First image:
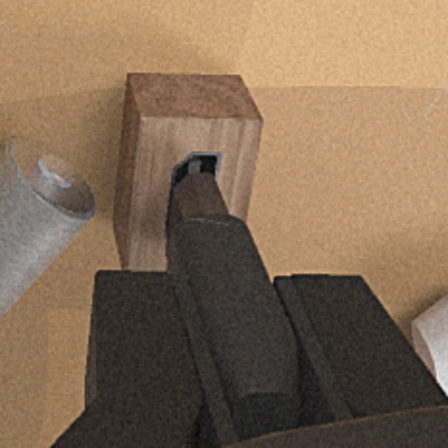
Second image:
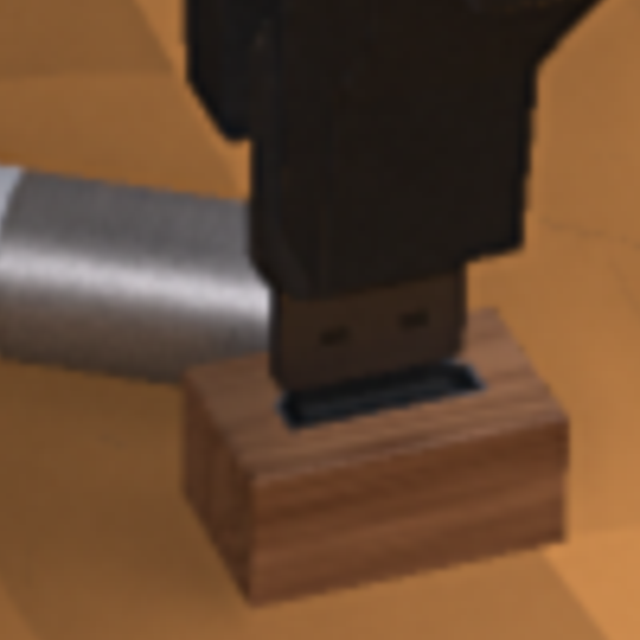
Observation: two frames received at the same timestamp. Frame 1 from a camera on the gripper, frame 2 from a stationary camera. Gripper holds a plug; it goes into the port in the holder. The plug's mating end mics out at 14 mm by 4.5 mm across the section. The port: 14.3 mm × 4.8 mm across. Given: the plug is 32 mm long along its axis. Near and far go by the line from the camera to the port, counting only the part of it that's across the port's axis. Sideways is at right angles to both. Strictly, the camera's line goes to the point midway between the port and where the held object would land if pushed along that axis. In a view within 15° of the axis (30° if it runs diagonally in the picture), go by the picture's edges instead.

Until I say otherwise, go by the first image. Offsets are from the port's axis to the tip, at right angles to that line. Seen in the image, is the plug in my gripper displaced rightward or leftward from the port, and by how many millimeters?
Leftward, 1.1 mm
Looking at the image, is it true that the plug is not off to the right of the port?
Yes
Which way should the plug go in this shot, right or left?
It should go right.
